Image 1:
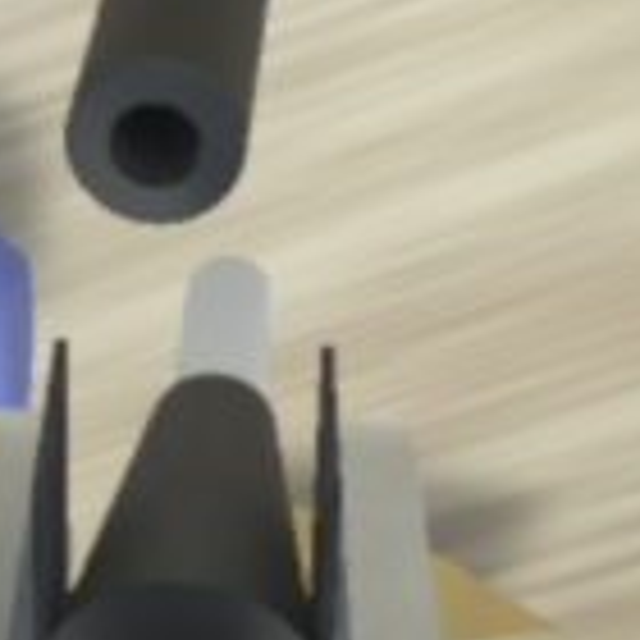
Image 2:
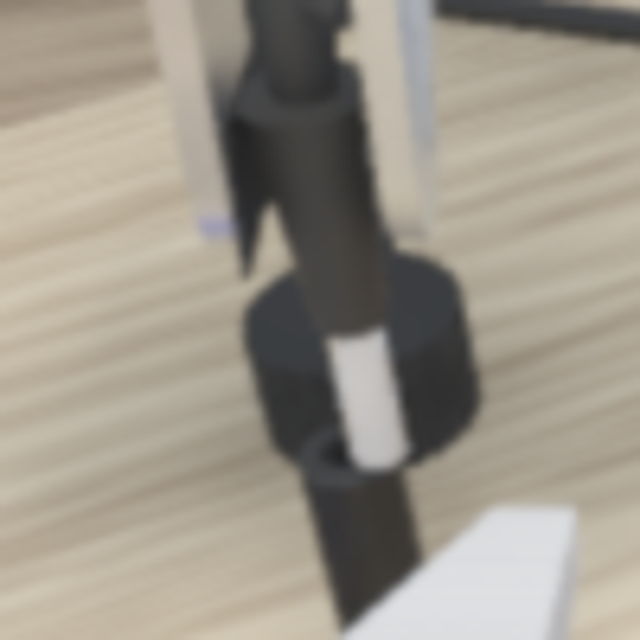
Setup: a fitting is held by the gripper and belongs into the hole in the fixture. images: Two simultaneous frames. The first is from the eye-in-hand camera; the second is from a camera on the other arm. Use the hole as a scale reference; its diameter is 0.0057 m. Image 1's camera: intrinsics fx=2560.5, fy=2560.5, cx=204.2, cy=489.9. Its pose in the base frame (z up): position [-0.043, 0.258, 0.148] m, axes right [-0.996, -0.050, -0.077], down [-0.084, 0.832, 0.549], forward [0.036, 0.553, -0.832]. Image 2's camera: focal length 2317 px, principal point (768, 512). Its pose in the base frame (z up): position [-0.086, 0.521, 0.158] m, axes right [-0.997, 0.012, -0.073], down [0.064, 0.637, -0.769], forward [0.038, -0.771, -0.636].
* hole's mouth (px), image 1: (154, 145)
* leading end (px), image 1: (230, 293)
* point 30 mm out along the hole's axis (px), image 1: (99, 405)
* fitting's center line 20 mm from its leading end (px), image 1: (209, 464)
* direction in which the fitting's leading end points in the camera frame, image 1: [0.06, -0.52, 0.85]
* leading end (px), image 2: (379, 453)
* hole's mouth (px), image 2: (346, 451)
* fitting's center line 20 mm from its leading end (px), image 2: (346, 288)
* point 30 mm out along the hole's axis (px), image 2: (289, 212)
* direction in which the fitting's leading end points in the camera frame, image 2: [0.06, 0.79, 0.61]
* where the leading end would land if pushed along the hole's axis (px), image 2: (388, 489)
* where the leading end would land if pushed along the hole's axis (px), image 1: (235, 255)
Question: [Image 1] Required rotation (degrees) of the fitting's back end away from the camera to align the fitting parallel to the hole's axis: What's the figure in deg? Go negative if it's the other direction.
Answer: 2
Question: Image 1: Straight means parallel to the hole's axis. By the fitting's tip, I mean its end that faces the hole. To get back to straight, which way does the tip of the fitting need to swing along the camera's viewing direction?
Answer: Toward the camera
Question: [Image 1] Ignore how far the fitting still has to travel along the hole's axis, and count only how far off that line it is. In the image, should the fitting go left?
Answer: Yes
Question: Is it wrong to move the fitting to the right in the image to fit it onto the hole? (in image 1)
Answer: Yes
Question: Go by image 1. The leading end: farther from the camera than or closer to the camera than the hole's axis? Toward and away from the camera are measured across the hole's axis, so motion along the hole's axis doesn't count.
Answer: farther
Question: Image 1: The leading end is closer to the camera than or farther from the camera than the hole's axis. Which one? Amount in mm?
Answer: 6.4 mm farther
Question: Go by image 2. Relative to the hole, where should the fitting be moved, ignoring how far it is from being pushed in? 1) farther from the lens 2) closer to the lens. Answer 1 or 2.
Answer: 1
